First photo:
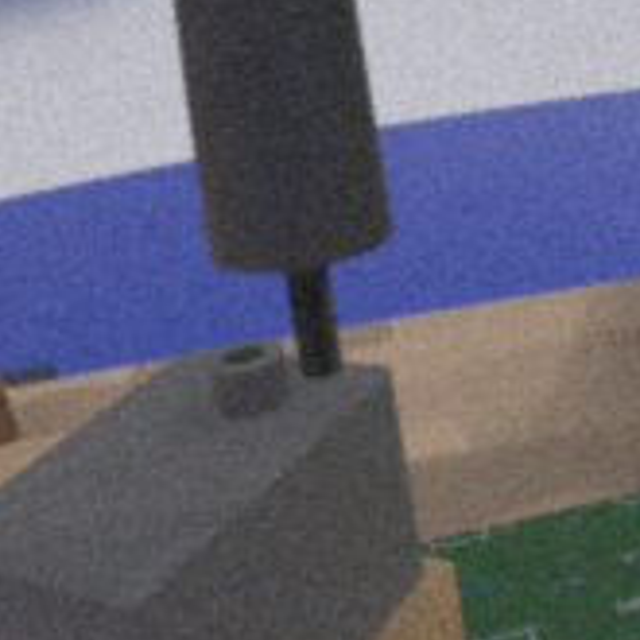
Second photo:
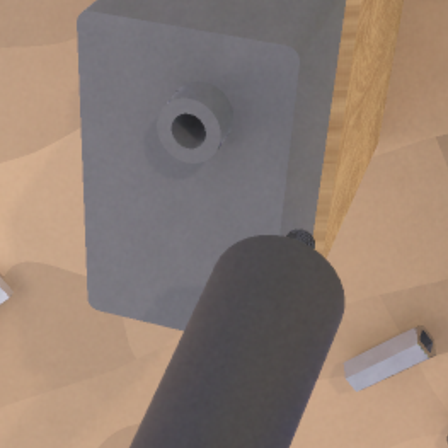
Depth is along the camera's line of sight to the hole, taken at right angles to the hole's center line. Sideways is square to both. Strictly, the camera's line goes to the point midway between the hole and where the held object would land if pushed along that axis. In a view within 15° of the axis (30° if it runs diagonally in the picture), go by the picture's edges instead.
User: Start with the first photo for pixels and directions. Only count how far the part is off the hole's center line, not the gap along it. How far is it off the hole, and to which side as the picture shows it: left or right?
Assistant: 11 mm to the right

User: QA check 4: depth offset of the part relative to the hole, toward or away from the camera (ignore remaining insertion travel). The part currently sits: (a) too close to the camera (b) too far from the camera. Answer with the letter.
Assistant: a

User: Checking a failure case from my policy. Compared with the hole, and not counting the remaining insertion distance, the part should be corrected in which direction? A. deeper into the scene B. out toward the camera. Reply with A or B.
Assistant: A
